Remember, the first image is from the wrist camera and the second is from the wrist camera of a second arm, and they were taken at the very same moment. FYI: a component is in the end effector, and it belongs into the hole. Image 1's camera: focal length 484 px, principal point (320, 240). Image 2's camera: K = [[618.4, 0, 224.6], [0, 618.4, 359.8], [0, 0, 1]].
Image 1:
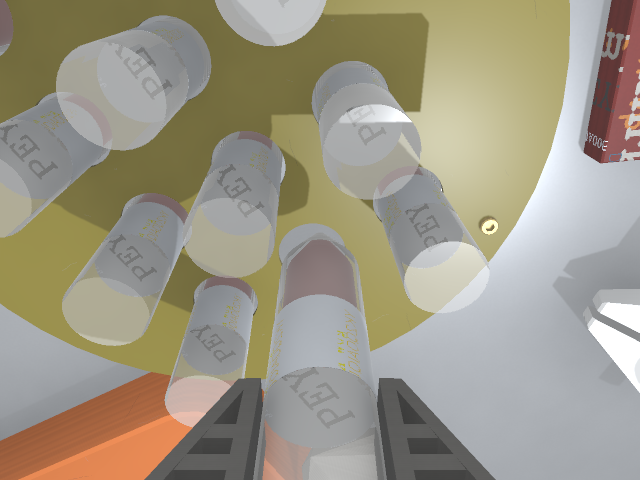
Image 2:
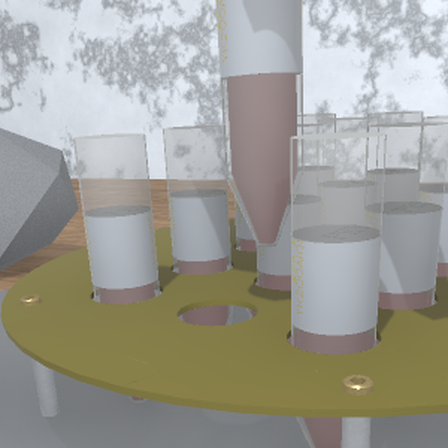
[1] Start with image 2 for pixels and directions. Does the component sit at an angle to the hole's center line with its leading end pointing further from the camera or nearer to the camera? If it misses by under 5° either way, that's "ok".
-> ok

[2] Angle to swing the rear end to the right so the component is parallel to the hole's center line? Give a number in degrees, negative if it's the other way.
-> +1

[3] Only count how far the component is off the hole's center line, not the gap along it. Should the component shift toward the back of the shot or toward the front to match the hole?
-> Toward the front

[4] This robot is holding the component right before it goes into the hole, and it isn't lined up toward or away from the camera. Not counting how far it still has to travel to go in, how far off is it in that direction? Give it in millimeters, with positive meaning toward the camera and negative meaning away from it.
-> -2.8 mm
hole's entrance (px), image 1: (312, 253)
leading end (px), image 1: (320, 240)
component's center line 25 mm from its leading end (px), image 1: (320, 297)
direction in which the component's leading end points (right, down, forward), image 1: [0.00, -0.48, 0.88]
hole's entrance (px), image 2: (217, 311)
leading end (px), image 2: (267, 245)
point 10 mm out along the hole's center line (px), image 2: (215, 271)
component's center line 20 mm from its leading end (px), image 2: (264, 157)
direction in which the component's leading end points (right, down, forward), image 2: [0.06, 0.93, 0.36]
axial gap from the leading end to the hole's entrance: 15.1 mm
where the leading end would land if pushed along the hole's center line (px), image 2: (268, 306)
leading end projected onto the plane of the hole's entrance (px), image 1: (318, 214)
